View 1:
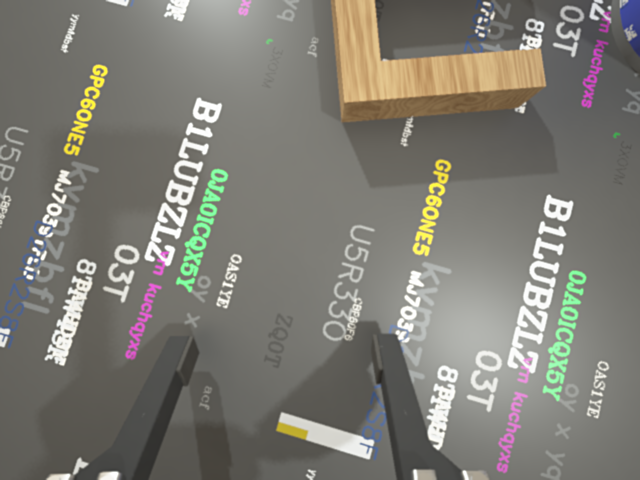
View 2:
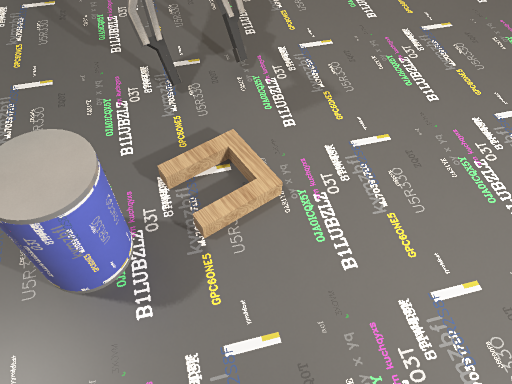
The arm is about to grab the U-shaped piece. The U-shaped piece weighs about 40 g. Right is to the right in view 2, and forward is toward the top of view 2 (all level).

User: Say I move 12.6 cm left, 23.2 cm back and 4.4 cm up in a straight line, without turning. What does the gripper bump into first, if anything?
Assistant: The can
